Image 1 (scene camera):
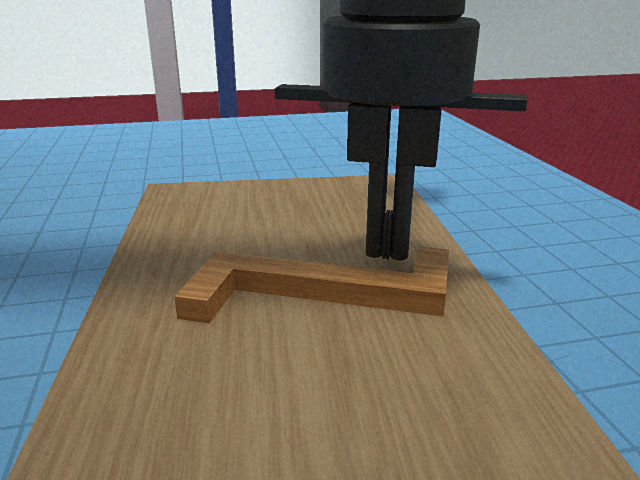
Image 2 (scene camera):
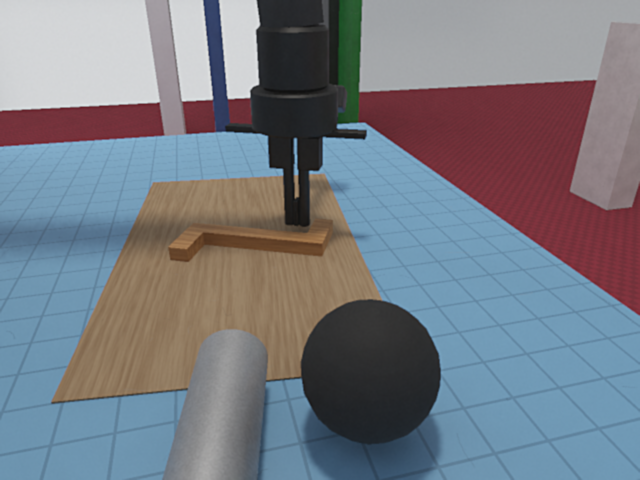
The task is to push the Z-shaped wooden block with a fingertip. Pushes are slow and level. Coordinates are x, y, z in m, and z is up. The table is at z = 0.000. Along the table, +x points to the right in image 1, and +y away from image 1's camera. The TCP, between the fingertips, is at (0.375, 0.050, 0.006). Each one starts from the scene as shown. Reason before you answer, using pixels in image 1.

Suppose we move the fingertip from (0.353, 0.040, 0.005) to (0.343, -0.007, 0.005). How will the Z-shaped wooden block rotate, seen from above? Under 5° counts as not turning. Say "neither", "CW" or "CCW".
Center of mass: (322, 281)
Path: (349, 264) to (332, 309)
Looking along the push, its line passes 0.010 m left of the center of mass.
Pushing on the left turns it clockwise.
Answer: CW

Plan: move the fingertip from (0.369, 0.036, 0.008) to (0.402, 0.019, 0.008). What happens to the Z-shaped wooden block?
Center of mass: (322, 281)
Path: (378, 262) to (444, 278)
Looking along the push, its line passes 0.032 m left of the center of mass.
Pushing on the left turns it clockwise.
Answer: It slides, and turns clockwise by about 10° (seen from above).

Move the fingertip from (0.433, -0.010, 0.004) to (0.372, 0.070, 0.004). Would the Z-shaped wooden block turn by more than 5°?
Center of mass: (322, 281)
Path: (518, 313) to (378, 241)
Looking along the push, its line passes 0.060 m right of the center of mass.
Pushing on the right turns it counterclockwise.
Answer: Yes.

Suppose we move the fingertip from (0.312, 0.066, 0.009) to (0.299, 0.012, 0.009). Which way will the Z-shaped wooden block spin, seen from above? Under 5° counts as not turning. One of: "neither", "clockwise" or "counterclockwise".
Center of mass: (322, 281)
Path: (280, 238) to (248, 282)
Looking along the push, its line passes 0.036 m right of the center of mass.
Pushing on the right turns it counterclockwise.
Answer: counterclockwise

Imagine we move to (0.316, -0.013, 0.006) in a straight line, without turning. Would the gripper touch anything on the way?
Path of the gripper's tip: (386, 254) to (277, 314)
Height above the table: 0.006 m to 0.006 m
After 0.030 m, a finger hits the Z-shaped wooden block at (365, 268).
Answer: Yes
